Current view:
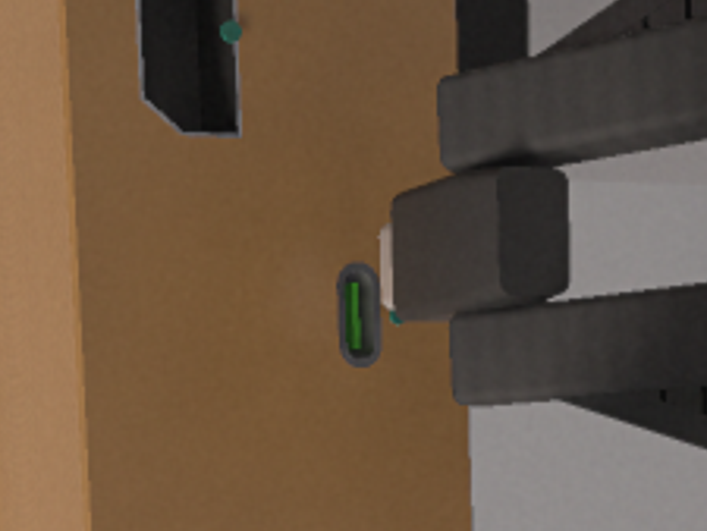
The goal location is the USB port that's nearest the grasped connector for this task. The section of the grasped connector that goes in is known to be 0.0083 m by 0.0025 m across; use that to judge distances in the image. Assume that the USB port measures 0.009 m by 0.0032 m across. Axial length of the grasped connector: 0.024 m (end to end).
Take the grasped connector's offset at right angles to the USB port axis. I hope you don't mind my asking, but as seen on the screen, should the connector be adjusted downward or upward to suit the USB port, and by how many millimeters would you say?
Downward, 3.8 mm

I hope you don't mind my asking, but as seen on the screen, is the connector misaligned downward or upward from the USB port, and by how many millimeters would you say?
Upward, 3.8 mm

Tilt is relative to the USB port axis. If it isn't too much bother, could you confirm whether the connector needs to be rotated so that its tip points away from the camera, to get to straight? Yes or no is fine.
No

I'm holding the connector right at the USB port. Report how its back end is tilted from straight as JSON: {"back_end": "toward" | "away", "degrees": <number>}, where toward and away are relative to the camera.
{"back_end": "toward", "degrees": 2}
